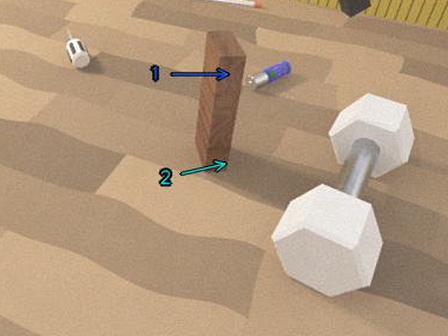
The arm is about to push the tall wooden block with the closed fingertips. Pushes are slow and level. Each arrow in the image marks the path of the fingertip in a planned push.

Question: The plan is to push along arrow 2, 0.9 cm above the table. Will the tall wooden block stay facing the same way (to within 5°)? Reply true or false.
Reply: false

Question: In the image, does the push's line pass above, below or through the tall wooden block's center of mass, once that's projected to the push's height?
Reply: Below it

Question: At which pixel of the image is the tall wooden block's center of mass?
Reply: (217, 105)

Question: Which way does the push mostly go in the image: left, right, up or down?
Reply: right
